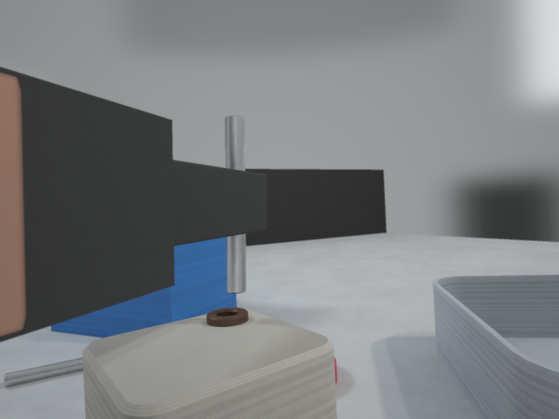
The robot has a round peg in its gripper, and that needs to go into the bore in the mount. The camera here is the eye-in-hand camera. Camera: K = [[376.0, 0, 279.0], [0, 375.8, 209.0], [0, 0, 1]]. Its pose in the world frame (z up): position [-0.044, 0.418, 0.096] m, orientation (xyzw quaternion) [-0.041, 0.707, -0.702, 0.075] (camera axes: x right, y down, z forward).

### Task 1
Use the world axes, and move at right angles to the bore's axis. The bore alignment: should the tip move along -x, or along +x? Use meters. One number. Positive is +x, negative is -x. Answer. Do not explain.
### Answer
0.0041
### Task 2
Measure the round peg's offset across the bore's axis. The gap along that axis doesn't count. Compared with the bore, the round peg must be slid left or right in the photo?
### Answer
Left
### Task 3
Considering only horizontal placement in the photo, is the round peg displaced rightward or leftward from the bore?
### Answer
It's displaced rightward.
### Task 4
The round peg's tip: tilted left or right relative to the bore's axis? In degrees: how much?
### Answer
left, 2°
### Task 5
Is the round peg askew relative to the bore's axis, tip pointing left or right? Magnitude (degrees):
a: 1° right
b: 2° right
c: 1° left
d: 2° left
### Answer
d
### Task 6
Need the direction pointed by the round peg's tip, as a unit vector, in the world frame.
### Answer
[0.04, -0.01, -1.00]
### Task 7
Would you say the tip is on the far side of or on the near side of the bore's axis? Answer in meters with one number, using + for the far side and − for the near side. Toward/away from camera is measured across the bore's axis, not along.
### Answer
-0.0013
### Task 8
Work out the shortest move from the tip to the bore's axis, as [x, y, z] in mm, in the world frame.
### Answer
[4.1, -0.1, 0.0]
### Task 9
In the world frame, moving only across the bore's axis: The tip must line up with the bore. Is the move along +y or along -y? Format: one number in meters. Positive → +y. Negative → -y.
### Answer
-0.0001
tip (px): (236, 291)
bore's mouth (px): (227, 312)
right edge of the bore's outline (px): (238, 311)
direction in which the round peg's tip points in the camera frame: [0.01, 1.00, 0.02]
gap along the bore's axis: 0.0082 m
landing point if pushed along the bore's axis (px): (237, 312)
